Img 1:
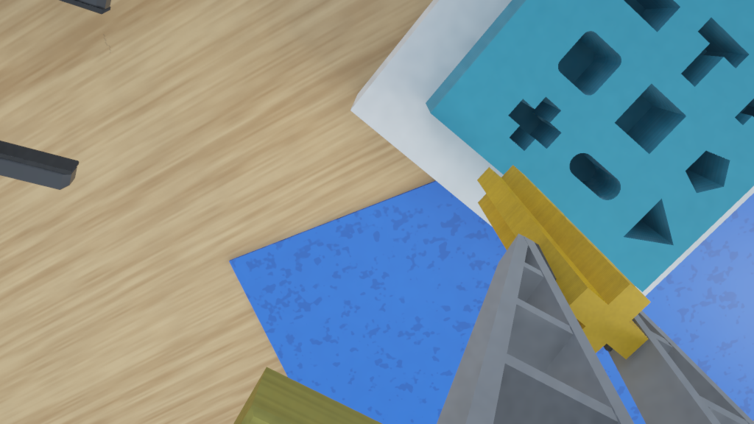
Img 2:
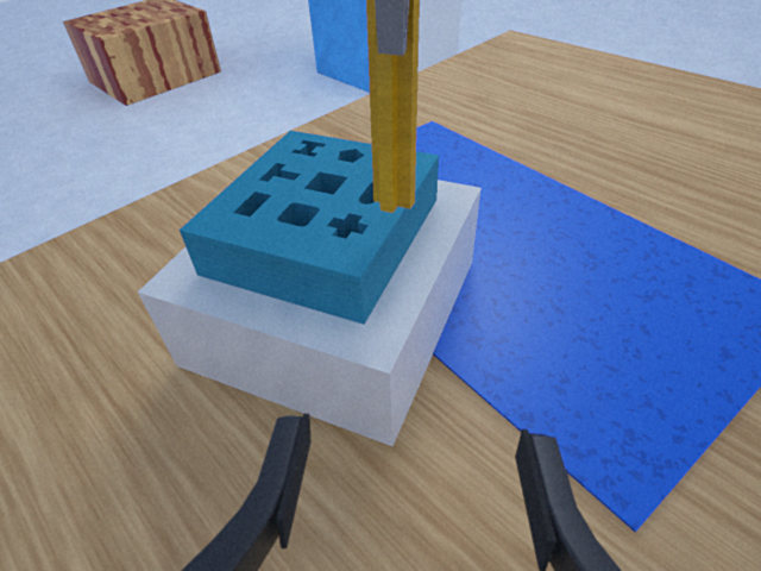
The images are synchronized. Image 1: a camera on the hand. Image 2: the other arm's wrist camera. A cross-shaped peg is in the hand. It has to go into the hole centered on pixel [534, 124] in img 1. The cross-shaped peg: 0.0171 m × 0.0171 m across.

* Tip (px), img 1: (501, 189)
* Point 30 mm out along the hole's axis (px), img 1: (557, 139)
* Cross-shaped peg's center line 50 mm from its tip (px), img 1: (543, 243)
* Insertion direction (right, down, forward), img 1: [0.02, -0.29, 0.96]
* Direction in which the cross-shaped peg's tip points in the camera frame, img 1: [-0.03, -0.32, 0.95]
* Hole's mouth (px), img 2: (347, 225)
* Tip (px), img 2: (394, 201)
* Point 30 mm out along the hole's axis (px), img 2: (342, 170)
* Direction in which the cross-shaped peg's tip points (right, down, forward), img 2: [0.04, 0.75, 0.66]
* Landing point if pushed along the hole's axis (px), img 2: (394, 234)
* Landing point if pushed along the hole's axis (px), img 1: (492, 176)
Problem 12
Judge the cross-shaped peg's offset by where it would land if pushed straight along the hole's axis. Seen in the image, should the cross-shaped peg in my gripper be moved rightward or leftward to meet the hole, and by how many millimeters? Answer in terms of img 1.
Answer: Rightward, 13.9 mm
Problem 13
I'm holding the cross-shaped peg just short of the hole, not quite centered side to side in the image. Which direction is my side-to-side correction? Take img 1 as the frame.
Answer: Rightward.
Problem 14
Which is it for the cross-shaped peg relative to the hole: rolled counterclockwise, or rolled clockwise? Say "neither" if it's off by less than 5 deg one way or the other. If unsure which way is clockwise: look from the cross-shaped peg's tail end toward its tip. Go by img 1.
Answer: neither
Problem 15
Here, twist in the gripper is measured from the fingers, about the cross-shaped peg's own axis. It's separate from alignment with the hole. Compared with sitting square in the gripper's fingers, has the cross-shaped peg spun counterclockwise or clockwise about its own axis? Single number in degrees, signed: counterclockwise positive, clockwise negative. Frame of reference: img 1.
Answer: -11
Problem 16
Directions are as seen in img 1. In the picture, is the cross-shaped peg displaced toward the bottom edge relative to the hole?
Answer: Yes
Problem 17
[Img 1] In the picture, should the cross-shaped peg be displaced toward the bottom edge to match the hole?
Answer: No
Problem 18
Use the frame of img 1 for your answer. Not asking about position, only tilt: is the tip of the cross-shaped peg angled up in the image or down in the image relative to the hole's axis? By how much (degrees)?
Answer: Up, 1 deg
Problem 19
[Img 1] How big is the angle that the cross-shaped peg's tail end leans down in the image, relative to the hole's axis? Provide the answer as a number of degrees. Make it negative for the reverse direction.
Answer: 1
